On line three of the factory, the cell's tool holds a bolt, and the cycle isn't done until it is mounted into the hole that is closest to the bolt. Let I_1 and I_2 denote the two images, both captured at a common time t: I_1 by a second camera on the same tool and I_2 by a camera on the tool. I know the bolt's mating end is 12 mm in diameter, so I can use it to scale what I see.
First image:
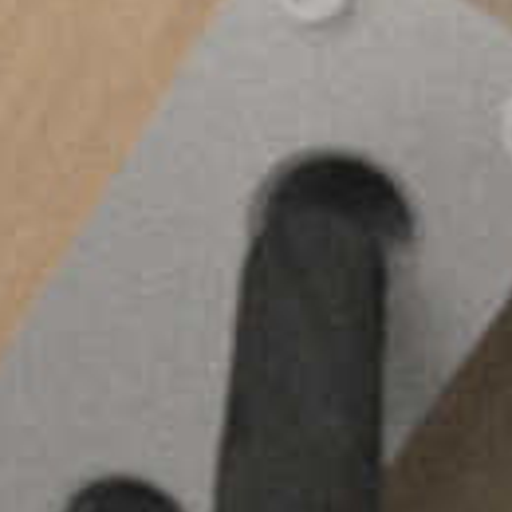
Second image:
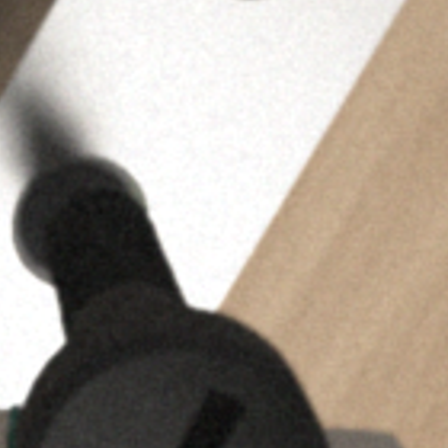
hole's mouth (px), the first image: (335, 234)
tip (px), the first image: (313, 272)
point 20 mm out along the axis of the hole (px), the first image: (281, 304)
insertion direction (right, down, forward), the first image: [0.34, -0.27, 0.90]
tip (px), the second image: (100, 241)
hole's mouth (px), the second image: (80, 224)
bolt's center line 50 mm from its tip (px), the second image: (145, 387)
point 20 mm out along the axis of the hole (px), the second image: (131, 293)
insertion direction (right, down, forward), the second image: [-0.16, -0.29, 0.94]
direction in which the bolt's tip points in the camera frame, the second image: [0.03, -0.19, 0.98]
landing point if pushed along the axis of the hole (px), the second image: (80, 215)
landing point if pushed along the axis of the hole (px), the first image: (333, 245)
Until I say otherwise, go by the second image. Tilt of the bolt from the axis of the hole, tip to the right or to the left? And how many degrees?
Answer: right, 11 degrees
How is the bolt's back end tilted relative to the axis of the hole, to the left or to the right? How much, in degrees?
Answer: left, 11 degrees
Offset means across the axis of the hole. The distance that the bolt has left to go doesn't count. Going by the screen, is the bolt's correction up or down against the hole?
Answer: The correction is down on the screen.
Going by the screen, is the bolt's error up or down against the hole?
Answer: The error is up on the screen.
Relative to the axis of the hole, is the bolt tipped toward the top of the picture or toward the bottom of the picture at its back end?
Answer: up
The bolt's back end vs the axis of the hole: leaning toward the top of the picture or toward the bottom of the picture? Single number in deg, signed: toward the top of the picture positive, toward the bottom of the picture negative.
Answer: 7
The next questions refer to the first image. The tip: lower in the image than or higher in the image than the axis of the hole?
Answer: lower
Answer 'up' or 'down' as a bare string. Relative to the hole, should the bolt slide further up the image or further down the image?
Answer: up
